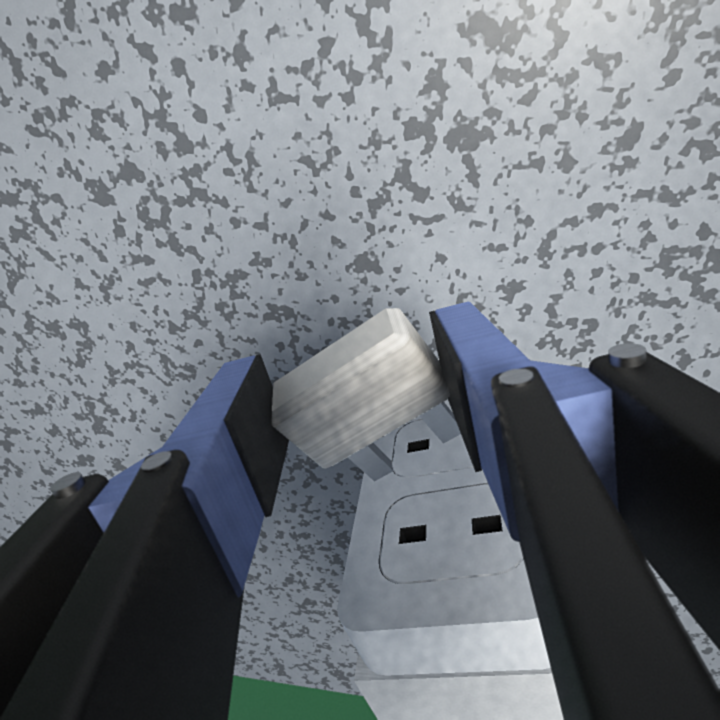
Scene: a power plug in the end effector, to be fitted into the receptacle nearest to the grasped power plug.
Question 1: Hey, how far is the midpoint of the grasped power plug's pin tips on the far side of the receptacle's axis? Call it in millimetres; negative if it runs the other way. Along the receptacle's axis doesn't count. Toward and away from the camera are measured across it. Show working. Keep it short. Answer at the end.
Leading end at (417, 453), receptacle at (448, 529)
Gap along the axis ≈ 28.7 mm
Pushed straight in, it lands at (445, 526)
Its miss has a component of 3.9 px further from the camera
Scale that way ≈ 2.62 px/mm
Offset = 3.9 / 2.62 = 1.5 mm
=> 1.5

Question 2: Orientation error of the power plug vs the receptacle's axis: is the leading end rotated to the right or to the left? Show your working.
Leading end at (417, 453)
30 mm back along its center line: (353, 385)
If it were straight, that would be at (382, 359)
The difference has a component of 35.4 px to the left
At about 4.15 px/mm, that's 35.4 / 4.15 = 8.5 mm
Its back end leans asin(8.5 / 30) = 16° that way, so its leading end points to the right
=> Right

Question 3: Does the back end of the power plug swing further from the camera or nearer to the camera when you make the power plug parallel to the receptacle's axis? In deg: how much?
Further, 9°

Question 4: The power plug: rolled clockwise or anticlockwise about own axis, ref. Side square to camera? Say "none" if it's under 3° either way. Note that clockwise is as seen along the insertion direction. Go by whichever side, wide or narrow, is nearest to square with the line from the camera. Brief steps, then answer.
Across its leading end, its midline runs from (374, 476) to (463, 427)
Square to the camera, that would run from (379, 489) to (455, 416)
So it's rolled about 21° clockwise
=> Clockwise

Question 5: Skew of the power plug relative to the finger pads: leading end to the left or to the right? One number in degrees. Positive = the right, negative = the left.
21

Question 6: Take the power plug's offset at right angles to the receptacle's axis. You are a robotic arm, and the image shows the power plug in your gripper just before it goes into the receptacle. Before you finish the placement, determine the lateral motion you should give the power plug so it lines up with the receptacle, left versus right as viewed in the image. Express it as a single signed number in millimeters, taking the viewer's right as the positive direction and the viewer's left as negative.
+0.7 mm

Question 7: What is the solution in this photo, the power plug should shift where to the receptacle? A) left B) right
B

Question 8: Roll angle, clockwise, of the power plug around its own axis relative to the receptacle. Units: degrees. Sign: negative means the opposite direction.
-10

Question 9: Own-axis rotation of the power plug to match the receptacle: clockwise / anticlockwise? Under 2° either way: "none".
Clockwise

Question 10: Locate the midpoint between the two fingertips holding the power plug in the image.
(355, 376)

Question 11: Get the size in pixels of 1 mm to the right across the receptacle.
3.4

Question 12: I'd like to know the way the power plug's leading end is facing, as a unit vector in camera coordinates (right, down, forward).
[0.57, 0.63, 0.53]

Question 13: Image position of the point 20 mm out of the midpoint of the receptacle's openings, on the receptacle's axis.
(429, 479)

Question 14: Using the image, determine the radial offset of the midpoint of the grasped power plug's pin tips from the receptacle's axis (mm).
1.6 mm
